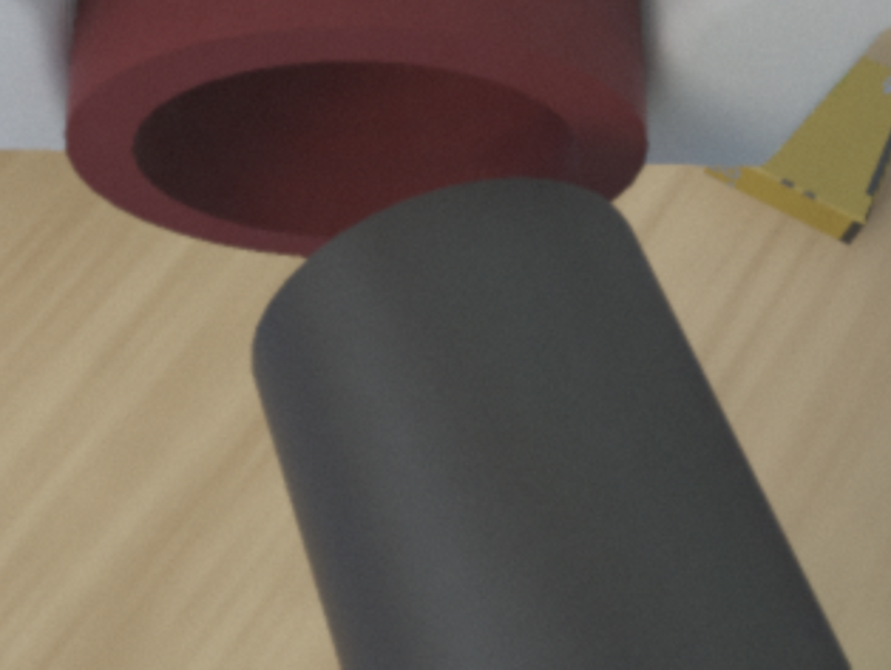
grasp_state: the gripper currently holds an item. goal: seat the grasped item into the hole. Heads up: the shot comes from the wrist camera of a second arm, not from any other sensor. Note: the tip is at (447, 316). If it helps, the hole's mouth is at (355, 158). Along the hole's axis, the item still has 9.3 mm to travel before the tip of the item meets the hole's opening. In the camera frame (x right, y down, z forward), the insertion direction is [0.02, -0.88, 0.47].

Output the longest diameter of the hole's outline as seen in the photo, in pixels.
447

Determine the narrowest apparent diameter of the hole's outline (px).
177

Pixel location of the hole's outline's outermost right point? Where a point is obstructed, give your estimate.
(578, 159)

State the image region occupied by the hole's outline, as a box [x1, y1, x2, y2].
[132, 61, 579, 238]

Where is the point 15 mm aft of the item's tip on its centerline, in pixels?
(542, 556)

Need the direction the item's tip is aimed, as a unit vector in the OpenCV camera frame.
[-0.27, -0.67, 0.69]

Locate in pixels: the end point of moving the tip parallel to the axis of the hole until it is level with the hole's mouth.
(445, 159)

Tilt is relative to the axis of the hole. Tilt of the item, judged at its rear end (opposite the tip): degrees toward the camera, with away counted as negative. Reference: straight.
17.0°

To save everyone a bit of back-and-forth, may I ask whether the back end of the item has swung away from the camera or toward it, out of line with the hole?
Toward

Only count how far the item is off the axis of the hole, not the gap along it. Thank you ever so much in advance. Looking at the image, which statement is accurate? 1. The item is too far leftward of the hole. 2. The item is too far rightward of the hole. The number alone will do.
2

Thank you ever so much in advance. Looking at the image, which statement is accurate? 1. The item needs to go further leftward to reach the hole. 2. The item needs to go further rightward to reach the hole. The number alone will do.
1

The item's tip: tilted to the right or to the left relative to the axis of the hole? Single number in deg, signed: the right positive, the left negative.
-17.1
